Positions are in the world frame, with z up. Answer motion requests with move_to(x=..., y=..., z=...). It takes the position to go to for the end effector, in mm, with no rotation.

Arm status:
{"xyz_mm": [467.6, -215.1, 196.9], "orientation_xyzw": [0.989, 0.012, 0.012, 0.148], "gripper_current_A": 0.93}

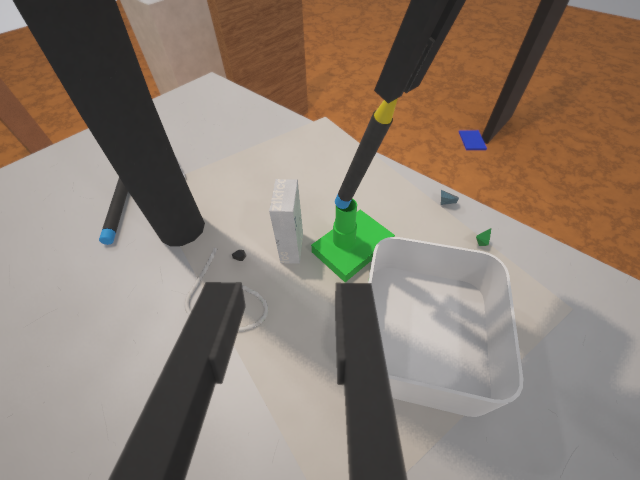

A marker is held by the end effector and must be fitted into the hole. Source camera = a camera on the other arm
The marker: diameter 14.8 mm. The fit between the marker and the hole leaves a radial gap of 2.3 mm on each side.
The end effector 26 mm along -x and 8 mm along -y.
move_to(x=441.6, y=-223.1, z=196.9)
